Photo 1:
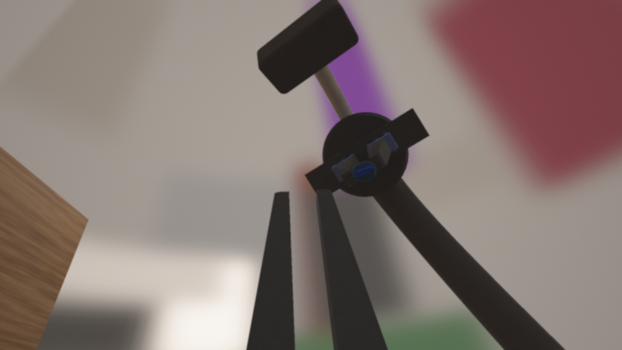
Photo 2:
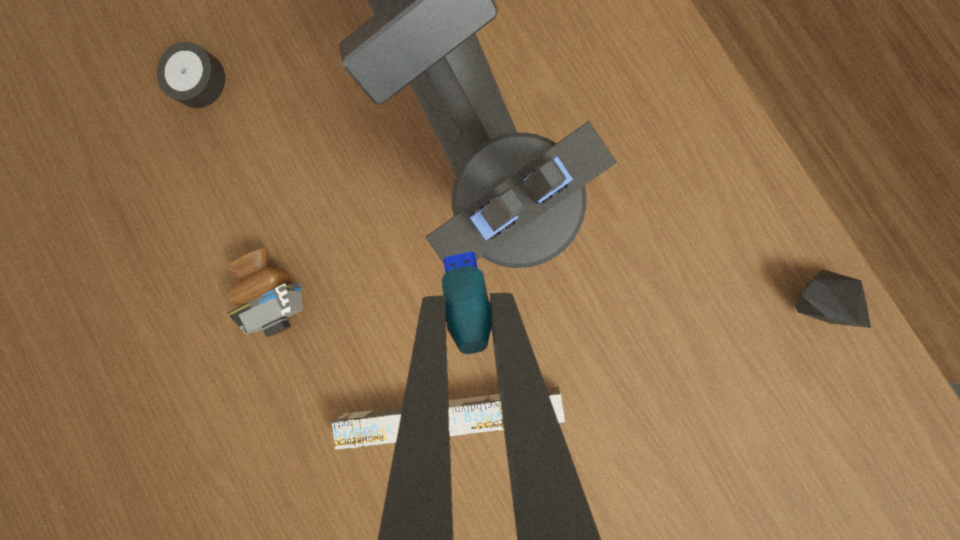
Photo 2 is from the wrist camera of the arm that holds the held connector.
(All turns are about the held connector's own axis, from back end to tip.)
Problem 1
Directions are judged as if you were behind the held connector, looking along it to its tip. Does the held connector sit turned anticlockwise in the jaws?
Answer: Yes
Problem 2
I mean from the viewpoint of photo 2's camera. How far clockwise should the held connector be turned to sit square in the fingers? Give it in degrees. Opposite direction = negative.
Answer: +10
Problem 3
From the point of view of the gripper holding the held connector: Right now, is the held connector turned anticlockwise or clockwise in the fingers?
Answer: Anticlockwise
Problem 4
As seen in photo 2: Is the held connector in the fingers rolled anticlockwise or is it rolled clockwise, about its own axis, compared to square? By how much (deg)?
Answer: 10° anticlockwise
